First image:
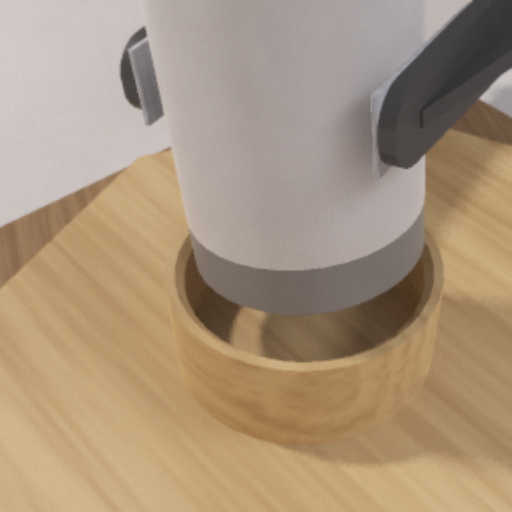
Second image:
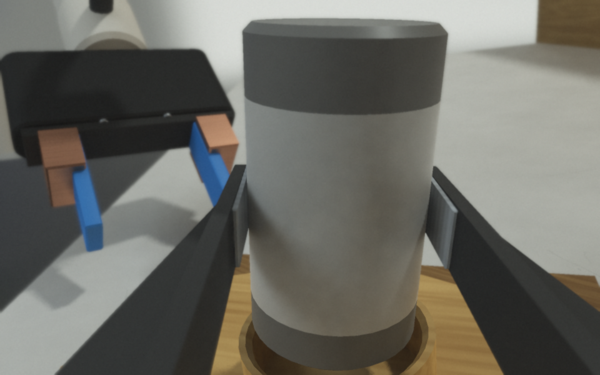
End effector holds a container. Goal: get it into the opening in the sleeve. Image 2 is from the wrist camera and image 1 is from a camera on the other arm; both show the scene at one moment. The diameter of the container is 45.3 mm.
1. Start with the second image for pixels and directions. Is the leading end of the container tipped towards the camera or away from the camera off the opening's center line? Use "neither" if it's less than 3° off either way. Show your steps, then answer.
Leading end at (332, 317)
50 mm back along its center line: (338, 149)
If it were straight, that would be at (313, 148)
The difference has a component of 1.9 px towards the camera
At about 1.07 px/mm, that's 1.9 / 1.07 = 1.8 mm
Its rear end leans asin(1.8 / 50) = 2° that way, so its leading end points away from the camera
Answer: neither
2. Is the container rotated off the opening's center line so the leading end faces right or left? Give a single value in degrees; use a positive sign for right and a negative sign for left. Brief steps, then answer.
Leading end at (332, 317)
50 mm back along its center line: (338, 149)
If it were straight, that would be at (313, 148)
The difference has a component of 25.1 px right
At about 4.05 px/mm, that's 25.1 / 4.05 = 6.2 mm
Its rear end leans asin(6.2 / 50) = 7° that way, so its leading end points left
Answer: -7
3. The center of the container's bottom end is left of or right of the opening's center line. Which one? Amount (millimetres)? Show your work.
Leading end at (332, 317), opening at (335, 327)
Gap along the axis ≈ 4.1 mm
Pushed straight in, it lands at (333, 329)
Its miss has a component of 2.0 px left
Scale that way ≈ 3.47 px/mm
Offset = 2.0 / 3.47 = 0.6 mm
Answer: left, 0.6 mm
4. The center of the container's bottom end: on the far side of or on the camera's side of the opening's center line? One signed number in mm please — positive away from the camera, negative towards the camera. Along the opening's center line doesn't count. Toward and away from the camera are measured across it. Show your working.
The second image: leading end at (332, 317), opening at (335, 327)
The first image: leading end at (309, 248), opening at (303, 266)
Let g be the gap along the axis, d the offset away from the second image's camera, and s the offset to the right in the second image
s ≈ -0.6 mm
In the second image it looks 2.6 mm out along the axis: 0.81 g + 0.59 d = 2.6
In the first image it looks 3.5 mm out along the axis: 0.74 g - 0.58 d + 0.35 s = 3.5
Solving: g = 4.1 mm, d = -1.2 mm
Answer: -1.2
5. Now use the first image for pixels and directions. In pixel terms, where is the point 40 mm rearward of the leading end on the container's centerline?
(289, 54)
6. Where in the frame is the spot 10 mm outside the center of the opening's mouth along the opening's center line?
(303, 227)
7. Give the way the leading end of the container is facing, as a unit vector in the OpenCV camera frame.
[0.11, 0.71, 0.70]
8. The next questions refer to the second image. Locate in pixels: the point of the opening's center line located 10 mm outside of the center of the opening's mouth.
(331, 297)
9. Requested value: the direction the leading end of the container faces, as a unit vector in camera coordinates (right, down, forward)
[-0.01, 0.93, 0.37]
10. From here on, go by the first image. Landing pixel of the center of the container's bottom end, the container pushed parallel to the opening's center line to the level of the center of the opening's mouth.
(309, 263)
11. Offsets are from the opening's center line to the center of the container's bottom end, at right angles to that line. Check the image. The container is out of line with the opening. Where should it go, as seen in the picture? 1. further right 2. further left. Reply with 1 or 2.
2
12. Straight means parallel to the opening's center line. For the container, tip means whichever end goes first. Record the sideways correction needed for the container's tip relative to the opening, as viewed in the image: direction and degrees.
Left, 5°
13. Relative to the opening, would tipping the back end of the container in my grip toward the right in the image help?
Yes
